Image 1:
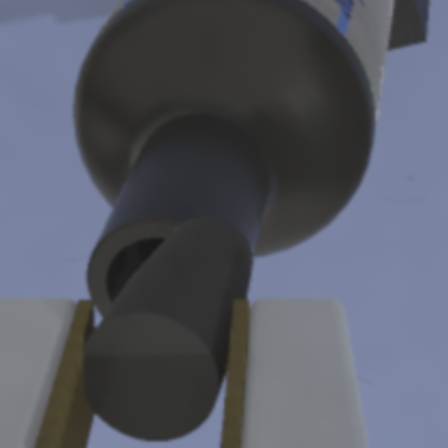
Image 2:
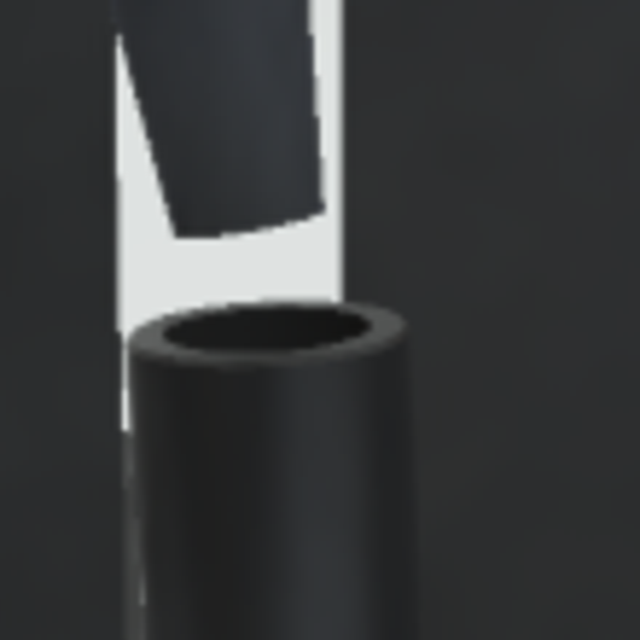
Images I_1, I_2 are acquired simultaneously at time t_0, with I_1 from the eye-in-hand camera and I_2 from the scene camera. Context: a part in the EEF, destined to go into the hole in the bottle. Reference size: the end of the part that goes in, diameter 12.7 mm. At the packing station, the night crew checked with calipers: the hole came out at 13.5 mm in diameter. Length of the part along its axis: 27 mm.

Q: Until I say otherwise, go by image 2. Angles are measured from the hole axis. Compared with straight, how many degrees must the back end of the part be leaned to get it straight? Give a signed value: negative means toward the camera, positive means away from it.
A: -4°

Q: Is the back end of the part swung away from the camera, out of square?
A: Yes

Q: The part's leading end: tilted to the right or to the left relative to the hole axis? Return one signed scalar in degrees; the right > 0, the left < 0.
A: 7

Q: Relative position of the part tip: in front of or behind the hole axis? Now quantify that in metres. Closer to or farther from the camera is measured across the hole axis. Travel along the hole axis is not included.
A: behind, 0.0099 m
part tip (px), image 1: [209, 258]
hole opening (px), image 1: [162, 287]
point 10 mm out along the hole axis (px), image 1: [144, 336]
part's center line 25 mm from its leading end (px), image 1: [154, 367]
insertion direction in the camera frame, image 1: [0.11, -0.40, 0.91]
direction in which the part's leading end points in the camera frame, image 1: [0.14, -0.28, 0.95]
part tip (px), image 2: [249, 222]
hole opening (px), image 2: [267, 329]
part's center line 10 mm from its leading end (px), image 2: [222, 67]
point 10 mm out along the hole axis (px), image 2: [258, 171]
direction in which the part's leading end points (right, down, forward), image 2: [0.16, 0.92, 0.36]
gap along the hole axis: 0.0049 m
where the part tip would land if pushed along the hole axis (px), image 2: [253, 297]
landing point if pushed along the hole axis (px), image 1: [216, 235]

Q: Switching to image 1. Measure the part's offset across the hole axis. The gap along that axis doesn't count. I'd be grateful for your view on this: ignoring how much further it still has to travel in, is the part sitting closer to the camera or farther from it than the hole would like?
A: closer

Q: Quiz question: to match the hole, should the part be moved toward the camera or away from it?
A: Away from it
